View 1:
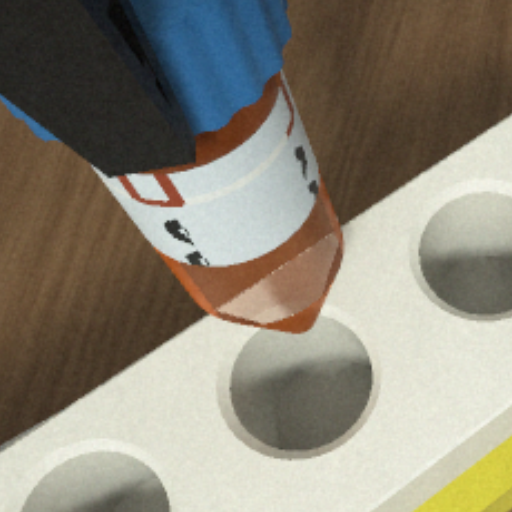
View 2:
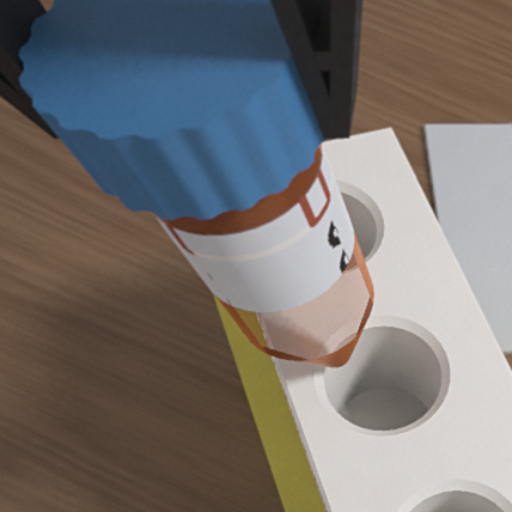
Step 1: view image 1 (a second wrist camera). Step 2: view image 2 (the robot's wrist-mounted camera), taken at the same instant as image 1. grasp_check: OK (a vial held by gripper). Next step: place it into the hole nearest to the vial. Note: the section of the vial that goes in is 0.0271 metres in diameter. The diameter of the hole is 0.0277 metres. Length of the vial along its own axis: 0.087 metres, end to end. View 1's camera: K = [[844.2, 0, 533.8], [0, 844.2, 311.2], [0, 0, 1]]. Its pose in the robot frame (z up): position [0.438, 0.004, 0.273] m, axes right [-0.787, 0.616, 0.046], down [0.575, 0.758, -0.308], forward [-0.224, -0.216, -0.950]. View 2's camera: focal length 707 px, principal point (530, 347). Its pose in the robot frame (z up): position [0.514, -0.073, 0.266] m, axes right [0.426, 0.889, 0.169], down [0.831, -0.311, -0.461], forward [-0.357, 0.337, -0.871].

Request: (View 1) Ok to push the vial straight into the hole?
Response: No. Tilt the vial's rear end 3 degrees right and 9 degrees down in the image, pivoting on its lower end. Move the vial 11.1 mm down in the image. Then guide it straight in.
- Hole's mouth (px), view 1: (299, 378)
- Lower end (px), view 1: (299, 318)
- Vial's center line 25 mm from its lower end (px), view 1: (262, 251)
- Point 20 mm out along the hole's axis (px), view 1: (274, 351)
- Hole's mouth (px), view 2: (383, 373)
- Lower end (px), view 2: (336, 354)
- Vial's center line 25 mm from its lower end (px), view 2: (306, 298)
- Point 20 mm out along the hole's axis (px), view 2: (382, 332)
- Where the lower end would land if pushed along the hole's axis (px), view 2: (337, 361)
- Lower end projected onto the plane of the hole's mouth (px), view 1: (302, 323)
